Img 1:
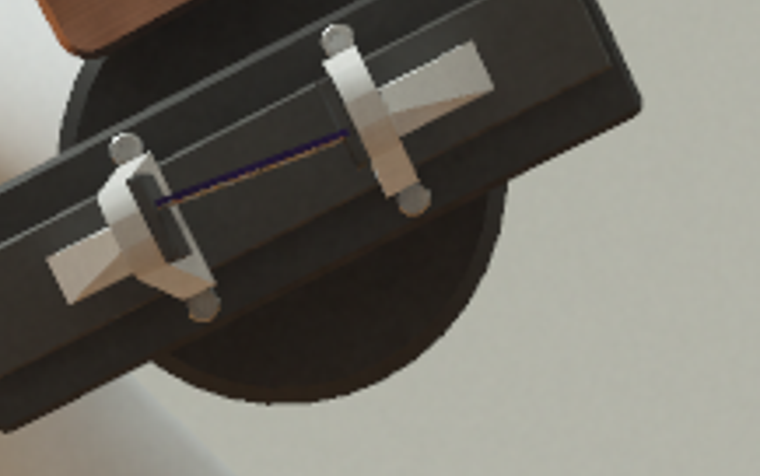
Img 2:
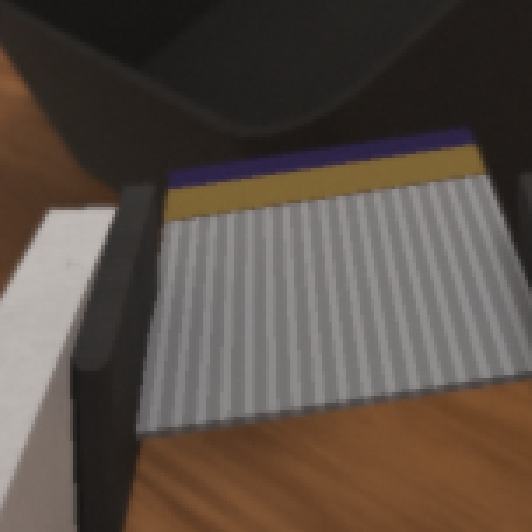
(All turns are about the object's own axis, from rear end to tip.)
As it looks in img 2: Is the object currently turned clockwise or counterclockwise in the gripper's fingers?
Counterclockwise
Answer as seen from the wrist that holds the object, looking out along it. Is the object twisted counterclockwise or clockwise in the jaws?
Counterclockwise
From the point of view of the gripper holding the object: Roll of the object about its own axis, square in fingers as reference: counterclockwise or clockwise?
Counterclockwise
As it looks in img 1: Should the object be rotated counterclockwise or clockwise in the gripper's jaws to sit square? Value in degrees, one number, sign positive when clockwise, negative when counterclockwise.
-6.3
